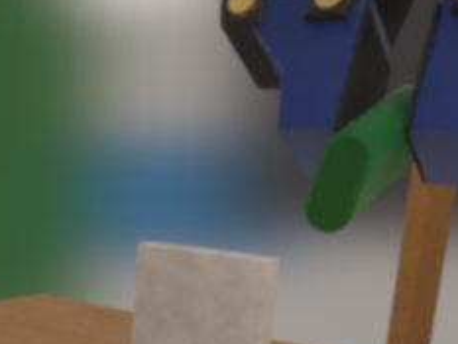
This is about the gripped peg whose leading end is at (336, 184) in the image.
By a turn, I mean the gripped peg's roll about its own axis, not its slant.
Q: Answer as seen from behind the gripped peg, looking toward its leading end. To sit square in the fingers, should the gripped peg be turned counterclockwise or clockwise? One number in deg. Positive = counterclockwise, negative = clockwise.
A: -18

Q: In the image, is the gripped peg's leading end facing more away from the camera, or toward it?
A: toward
